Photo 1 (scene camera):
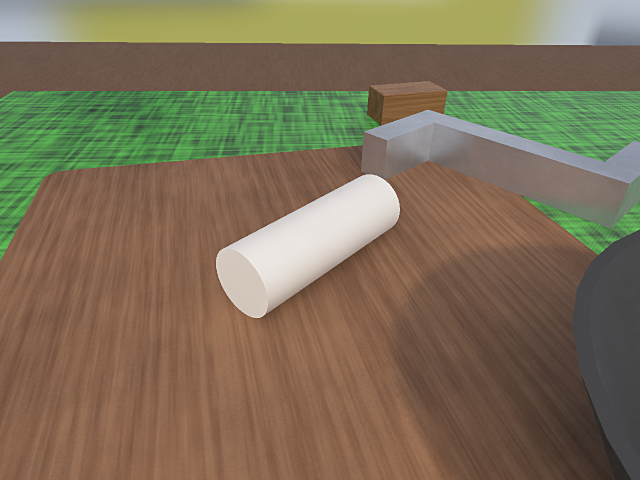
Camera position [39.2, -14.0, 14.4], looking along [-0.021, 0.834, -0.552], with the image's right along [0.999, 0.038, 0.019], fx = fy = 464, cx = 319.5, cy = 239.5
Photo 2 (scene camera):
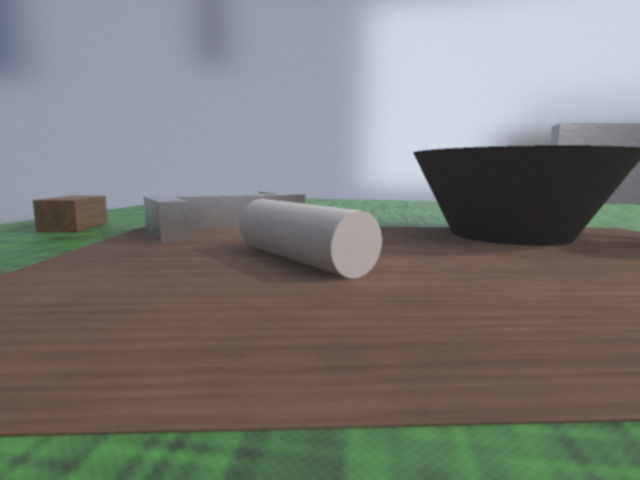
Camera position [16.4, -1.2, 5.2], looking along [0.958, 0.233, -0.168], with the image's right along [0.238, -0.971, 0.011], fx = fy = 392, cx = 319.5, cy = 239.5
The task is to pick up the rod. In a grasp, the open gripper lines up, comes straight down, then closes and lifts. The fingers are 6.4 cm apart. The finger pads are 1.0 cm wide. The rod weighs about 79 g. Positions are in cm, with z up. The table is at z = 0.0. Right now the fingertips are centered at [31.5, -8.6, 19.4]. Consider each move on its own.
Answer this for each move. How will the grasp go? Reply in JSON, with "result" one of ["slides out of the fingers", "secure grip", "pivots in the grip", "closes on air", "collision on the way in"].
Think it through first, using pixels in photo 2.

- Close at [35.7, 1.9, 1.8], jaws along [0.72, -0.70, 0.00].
Open fingertips: [294, 246] and [397, 236]
Their height above the table: 1.8 cm
Way in: clear.
The fingers overlap it by 1.6 cm from their tips.
Width at the pads: 3.4 cm
Once gripped, the pads press on it about 5° from head-on.
Weight: about 79 g
Center of mass: [301, 232], 4.5 cm horizontally from the middle of where it's gripped
The pads can hold that.
Answer: {"result": "secure grip"}

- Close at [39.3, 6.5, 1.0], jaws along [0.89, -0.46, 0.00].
Open fingertips: [245, 248] and [320, 235]
Their height above the table: 1.0 cm
Way in: clear.
The fingers overlap it by 2.4 cm from their tips.
Width at the pads: 3.5 cm
Once gripped, the pads press on it about 10° from head-on.
Weight: about 79 g
Center of mass: [301, 232], 1.4 cm horizontally from the middle of where it's gripped
The pads can hold that.
Answer: {"result": "secure grip"}

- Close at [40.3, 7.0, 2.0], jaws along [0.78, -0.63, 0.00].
Open fingertips: [239, 226] and [323, 220]
Their height above the table: 2.0 cm
Way in: clear.
The fingers overlap it by 1.4 cm from their tips.
Width at the pads: 3.2 cm
Once gripped, the pads press on it about 10° from head-on.
Weight: about 79 g
Center of mass: [301, 232], 2.4 cm horizontally from the middle of where it's gripped
The pads can hold that.
Answer: {"result": "secure grip"}

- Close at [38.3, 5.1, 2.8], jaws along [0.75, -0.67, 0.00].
Open fingertips: [253, 216] and [347, 210]
Their height above the table: 2.8 cm
Way in: clear.
The fingers overlap it by 0.5 cm from their tips.
They meet a corner or a slope.
That's too steep for friction to hold.
Answer: {"result": "slides out of the fingers"}

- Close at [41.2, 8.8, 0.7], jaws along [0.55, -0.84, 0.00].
Open fingertips: [216, 240] and [309, 236]
Their height above the table: 0.7 cm
Way in: clear.
The fingers overlap it by 2.6 cm from their tips.
Width at the pads: 3.6 cm
Once gripped, the pads press on it about 10° from head-on.
Weight: about 79 g
Center of mass: [301, 232], 4.4 cm horizontally from the middle of where it's gripped
The pads can hold that.
Answer: {"result": "secure grip"}
